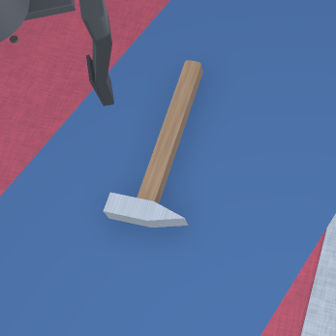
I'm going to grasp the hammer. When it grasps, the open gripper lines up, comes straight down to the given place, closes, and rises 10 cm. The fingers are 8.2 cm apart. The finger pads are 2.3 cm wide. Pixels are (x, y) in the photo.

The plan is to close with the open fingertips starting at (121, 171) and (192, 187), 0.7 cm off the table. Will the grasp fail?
No.
